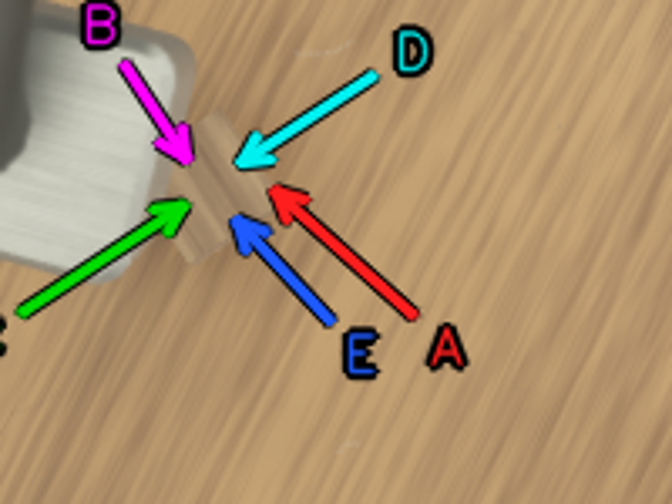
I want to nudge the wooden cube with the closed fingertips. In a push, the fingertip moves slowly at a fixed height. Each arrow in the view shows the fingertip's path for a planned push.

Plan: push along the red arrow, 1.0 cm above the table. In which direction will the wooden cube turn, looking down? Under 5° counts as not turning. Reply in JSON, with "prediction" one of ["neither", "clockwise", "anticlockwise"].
{"prediction": "anticlockwise"}
